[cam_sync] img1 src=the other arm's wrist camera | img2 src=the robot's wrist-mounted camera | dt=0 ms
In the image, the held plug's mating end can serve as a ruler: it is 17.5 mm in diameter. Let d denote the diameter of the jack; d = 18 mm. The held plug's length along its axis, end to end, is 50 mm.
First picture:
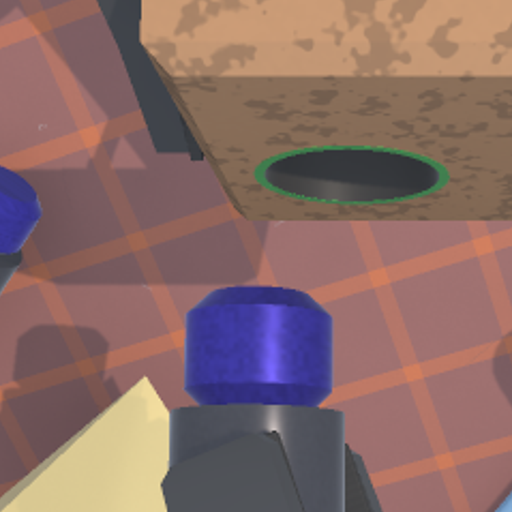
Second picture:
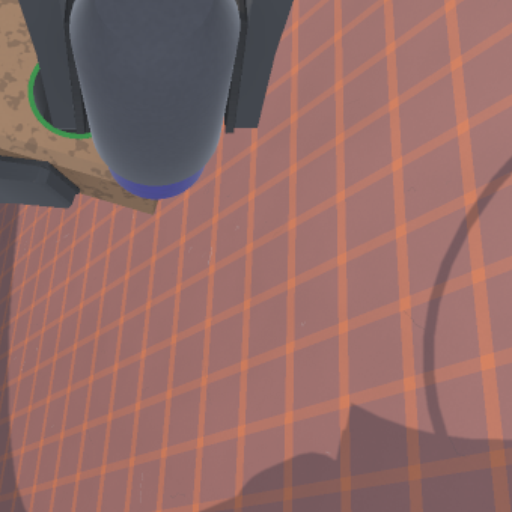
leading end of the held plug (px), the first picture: (260, 296)
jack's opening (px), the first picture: (352, 177)
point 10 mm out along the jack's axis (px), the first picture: (351, 272)
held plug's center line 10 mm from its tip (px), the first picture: (258, 379)
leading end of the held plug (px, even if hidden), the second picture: (156, 156)
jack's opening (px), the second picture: (80, 89)
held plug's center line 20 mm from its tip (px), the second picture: (155, 107)
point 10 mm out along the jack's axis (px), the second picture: (75, 64)
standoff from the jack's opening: 8.8 mm
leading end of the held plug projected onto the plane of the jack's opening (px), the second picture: (156, 173)
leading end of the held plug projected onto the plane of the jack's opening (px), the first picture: (261, 224)
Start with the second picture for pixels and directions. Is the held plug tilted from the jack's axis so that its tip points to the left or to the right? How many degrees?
1 degree right
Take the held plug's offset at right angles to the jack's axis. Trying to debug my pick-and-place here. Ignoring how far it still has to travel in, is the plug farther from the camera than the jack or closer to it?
Closer
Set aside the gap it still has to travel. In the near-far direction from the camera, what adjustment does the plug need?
Move it farther from the camera.
